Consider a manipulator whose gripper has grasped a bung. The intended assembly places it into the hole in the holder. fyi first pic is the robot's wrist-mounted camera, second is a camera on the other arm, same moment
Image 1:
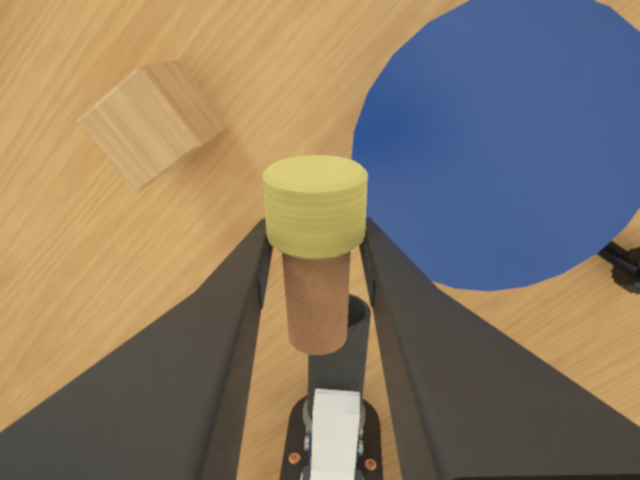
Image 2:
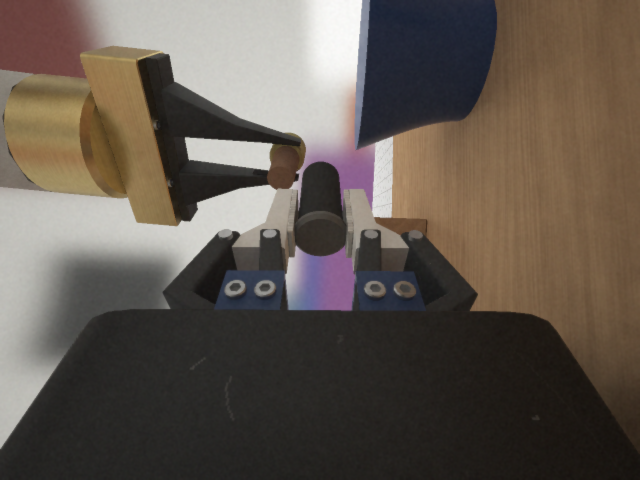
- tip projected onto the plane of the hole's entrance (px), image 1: [316, 360]
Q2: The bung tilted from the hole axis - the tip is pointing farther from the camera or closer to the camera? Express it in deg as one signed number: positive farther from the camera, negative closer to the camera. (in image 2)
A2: -2
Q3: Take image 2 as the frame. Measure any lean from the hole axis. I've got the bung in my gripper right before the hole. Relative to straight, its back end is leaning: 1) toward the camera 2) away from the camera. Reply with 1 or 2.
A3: 2
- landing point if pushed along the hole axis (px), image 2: [278, 187]
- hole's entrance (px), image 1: [340, 309]
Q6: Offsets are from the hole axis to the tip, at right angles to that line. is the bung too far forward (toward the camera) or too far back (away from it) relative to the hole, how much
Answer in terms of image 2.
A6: too far back, 8 mm
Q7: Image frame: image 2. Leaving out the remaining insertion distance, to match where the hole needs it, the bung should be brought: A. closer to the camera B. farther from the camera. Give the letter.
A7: A
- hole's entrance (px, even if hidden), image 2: [320, 178]
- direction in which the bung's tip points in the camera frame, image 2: [-0.04, 0.62, -0.79]
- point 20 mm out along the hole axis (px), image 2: [320, 160]
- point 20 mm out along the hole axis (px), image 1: [343, 251]
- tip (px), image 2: [280, 178]
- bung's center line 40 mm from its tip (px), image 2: [289, 149]
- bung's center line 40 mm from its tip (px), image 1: [315, 180]
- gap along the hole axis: 8 mm
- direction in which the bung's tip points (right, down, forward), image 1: [0.01, 0.89, 0.46]
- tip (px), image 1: [317, 335]
